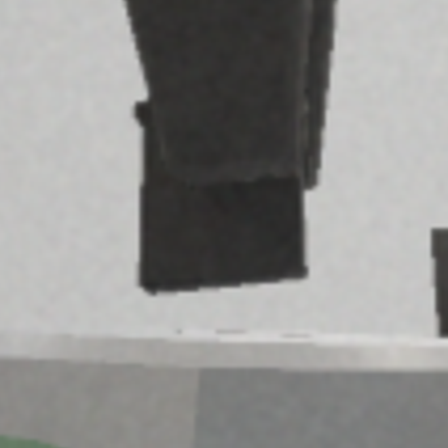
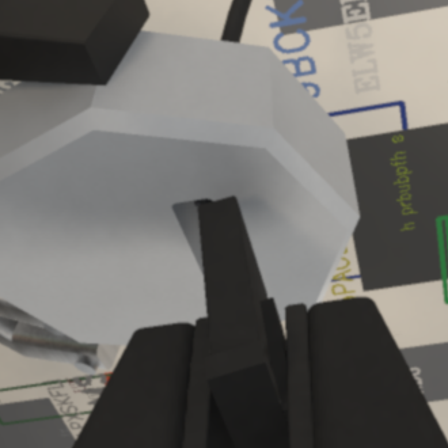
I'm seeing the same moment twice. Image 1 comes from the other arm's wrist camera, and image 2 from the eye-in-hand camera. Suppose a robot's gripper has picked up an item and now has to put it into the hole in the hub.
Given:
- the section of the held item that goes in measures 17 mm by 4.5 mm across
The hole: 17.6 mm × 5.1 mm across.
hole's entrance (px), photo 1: [259, 333]
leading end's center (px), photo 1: [224, 283]
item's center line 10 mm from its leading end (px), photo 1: [223, 191]
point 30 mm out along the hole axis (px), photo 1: [282, 42]
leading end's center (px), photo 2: [233, 250]
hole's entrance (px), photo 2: [208, 243]
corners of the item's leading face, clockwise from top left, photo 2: [196, 204], [235, 192], [267, 292], [232, 302]
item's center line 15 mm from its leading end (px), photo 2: [251, 373]
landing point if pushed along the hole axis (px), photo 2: [234, 215]
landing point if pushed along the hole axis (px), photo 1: [220, 331]
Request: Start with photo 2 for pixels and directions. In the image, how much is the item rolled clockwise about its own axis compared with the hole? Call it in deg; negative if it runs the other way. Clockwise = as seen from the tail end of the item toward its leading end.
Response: 0.0
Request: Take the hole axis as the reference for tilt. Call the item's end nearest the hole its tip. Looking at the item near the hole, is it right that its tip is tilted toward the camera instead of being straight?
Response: No
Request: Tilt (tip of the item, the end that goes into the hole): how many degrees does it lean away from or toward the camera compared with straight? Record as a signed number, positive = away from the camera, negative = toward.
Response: 9.7°
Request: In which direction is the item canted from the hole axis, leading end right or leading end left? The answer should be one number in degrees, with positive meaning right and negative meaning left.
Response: -6.9
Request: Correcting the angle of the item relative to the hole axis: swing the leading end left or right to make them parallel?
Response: right
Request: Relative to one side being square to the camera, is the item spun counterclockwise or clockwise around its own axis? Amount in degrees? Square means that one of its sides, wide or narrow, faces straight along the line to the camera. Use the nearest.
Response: 7.5° counterclockwise
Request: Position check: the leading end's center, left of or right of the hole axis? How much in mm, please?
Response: 3 mm right
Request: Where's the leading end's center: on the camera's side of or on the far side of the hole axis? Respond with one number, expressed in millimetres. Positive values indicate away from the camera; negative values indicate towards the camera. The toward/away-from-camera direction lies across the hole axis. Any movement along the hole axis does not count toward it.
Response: -6
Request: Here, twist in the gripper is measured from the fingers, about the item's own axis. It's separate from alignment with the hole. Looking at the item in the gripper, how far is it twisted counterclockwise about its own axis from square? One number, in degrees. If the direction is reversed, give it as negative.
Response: 0.6
